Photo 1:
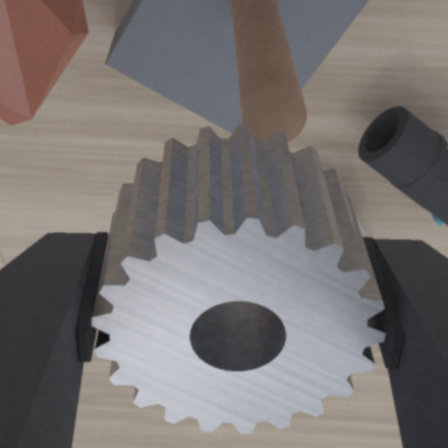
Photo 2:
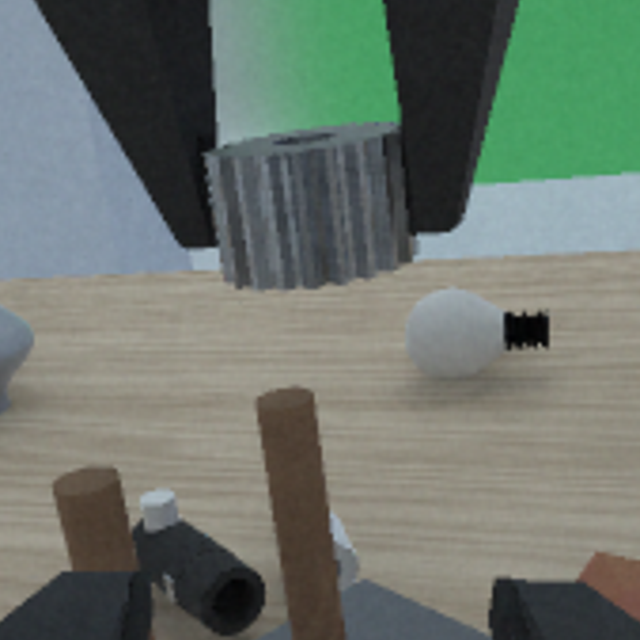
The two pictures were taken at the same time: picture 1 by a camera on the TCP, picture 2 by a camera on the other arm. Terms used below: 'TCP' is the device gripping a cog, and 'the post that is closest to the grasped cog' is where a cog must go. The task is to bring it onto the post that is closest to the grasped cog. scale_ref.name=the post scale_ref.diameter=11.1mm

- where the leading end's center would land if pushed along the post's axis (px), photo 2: (334, 384)
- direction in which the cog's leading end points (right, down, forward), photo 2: [0.14, 0.91, 0.39]
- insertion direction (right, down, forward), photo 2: [0.14, 0.91, 0.39]
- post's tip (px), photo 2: (284, 398)
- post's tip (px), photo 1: (274, 117)
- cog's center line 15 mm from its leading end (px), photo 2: (309, 179)
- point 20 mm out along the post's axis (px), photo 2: (269, 292)

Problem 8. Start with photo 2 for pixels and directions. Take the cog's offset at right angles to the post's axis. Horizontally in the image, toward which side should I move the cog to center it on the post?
The left.

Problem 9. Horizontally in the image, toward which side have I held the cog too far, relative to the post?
The right.

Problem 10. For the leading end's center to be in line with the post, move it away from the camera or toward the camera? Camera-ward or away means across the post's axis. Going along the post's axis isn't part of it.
toward

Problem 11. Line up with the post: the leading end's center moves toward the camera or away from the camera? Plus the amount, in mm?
3.8 mm toward
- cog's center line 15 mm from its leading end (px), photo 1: (235, 299)
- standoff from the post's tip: 22.8 mm
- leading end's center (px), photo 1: (232, 229)
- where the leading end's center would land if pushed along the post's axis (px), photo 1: (228, 152)
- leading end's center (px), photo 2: (319, 264)

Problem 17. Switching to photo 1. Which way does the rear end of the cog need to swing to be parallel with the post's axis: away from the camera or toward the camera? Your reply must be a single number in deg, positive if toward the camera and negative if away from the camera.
0

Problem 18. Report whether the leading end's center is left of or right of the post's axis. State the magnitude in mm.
8.6 mm left
